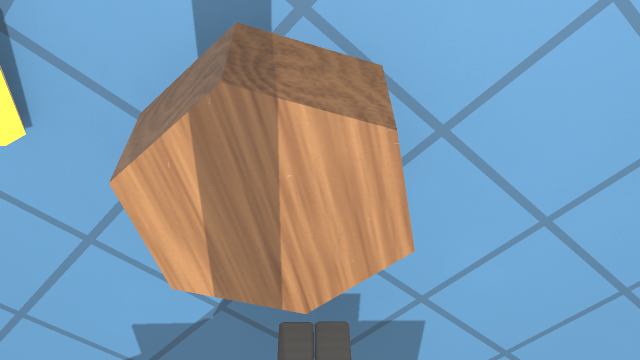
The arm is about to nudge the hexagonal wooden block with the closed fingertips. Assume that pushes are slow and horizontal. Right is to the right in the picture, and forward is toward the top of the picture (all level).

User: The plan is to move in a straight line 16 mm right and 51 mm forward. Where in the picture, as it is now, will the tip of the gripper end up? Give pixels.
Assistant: (388, 204)

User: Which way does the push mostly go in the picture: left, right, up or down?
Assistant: up

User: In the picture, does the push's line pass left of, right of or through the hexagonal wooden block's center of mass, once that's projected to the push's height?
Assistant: Right of it

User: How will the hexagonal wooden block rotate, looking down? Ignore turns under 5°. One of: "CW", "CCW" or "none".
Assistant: CCW
